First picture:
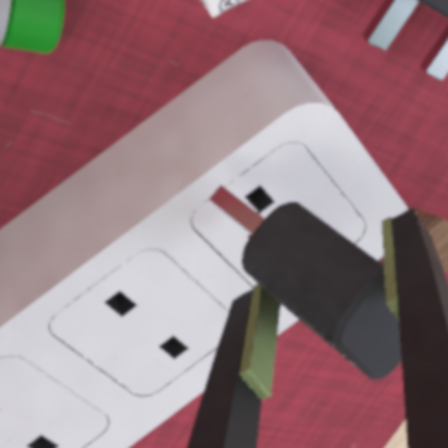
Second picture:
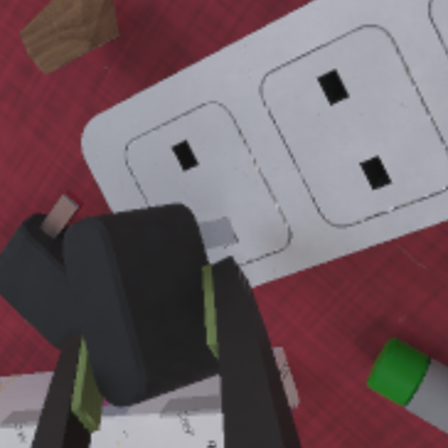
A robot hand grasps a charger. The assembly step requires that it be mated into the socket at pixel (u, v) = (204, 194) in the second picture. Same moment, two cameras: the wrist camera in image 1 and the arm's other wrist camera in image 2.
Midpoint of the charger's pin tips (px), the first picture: (238, 216)
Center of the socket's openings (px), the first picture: (282, 225)
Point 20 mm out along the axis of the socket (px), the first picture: (311, 276)
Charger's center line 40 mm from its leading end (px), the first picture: (372, 321)
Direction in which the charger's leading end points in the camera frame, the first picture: [-0.72, -0.46, 0.53]
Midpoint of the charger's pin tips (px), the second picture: (241, 275)
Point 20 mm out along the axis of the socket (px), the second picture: (174, 221)
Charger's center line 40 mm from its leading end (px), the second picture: (112, 308)
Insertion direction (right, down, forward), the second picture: [0.42, -0.28, 0.86]
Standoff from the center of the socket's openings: 11.1 mm
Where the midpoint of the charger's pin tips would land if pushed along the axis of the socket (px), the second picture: (255, 258)
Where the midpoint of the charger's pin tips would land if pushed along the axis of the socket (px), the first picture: (224, 188)
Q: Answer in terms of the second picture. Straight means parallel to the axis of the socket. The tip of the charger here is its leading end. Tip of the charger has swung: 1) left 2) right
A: 2
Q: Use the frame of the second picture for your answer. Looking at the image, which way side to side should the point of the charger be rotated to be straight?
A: Left
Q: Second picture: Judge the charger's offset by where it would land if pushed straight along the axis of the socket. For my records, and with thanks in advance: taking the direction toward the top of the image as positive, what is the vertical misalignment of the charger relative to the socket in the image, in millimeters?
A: -15.0 mm
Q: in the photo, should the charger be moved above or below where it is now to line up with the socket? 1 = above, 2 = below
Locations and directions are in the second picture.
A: 1
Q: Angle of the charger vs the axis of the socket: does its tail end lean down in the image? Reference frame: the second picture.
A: No
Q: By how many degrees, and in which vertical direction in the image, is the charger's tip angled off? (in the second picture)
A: 7° down
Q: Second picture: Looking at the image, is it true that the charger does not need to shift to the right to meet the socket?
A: Yes
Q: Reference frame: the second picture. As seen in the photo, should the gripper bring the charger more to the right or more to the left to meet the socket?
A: It should bring it more to the left.
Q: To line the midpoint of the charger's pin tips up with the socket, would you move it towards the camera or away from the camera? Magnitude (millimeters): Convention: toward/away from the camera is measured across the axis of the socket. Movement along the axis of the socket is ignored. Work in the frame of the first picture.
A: Away, 18.8 mm
